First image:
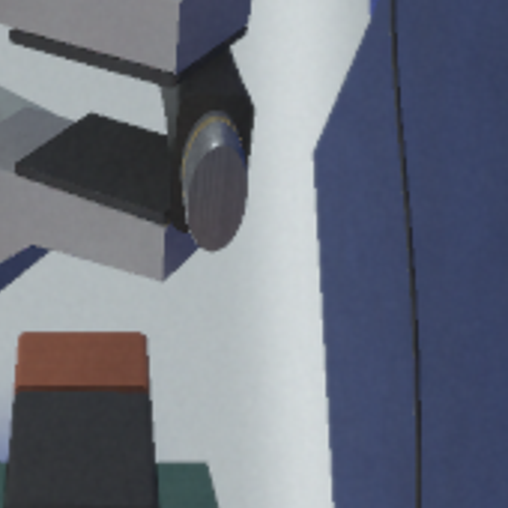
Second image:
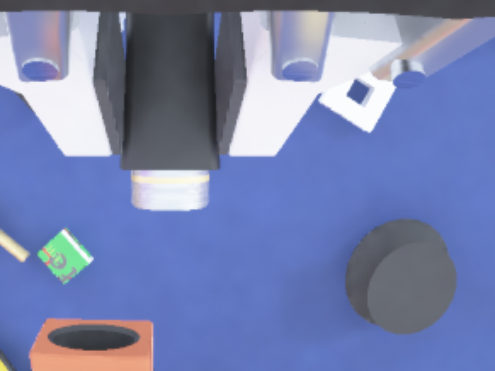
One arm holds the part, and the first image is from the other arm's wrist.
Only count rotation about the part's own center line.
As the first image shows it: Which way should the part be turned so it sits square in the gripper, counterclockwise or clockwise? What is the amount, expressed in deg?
0 degrees
